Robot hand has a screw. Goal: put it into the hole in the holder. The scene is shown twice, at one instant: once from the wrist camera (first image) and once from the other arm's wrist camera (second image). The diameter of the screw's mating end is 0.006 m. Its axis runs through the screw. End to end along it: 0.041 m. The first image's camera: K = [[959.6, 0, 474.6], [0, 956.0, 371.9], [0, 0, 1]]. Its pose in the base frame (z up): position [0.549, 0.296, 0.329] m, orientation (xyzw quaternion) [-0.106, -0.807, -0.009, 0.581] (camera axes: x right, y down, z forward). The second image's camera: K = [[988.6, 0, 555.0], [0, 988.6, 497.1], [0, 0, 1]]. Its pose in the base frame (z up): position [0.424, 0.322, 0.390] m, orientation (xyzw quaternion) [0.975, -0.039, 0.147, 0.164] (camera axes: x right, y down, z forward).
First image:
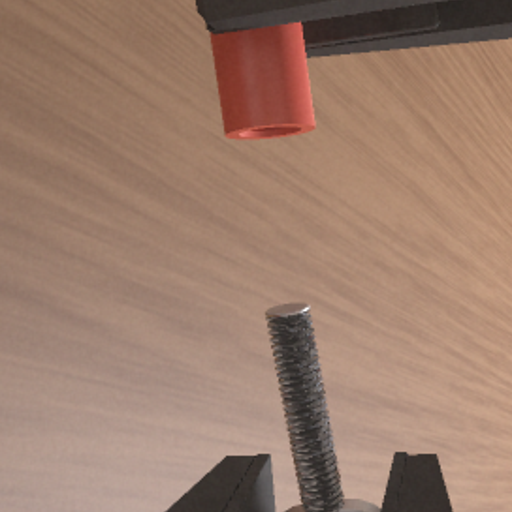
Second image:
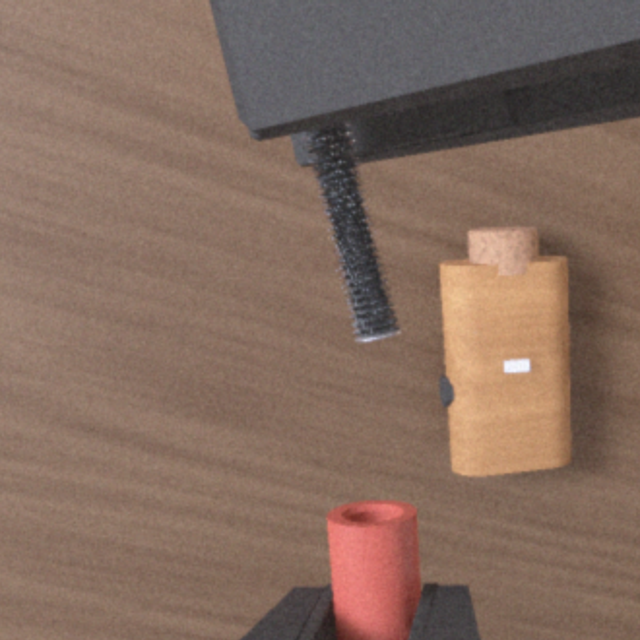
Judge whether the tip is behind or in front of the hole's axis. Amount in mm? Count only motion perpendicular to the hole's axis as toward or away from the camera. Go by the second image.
0 mm
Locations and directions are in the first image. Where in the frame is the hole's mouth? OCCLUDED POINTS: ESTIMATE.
(270, 132)
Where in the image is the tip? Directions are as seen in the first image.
(286, 308)
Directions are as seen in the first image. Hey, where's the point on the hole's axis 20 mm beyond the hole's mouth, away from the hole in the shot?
(292, 287)
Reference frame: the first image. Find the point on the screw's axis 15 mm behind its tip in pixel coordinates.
(307, 416)
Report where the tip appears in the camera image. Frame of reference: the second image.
(379, 337)
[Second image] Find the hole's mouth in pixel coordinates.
(372, 512)
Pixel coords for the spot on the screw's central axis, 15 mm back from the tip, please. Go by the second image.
(347, 213)
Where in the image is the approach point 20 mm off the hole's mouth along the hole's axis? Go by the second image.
(361, 359)
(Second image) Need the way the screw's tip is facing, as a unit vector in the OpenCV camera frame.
[0.20, 0.94, 0.29]
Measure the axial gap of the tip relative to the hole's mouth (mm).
23
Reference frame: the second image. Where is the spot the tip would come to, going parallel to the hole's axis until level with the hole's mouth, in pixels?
(390, 511)
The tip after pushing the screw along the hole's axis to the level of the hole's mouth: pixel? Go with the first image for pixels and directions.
(261, 130)
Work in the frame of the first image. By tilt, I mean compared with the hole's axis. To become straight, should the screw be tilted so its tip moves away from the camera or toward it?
It should be tilted so its tip moves away from the camera.
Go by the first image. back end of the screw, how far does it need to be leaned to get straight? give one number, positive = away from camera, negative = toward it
-10.8°
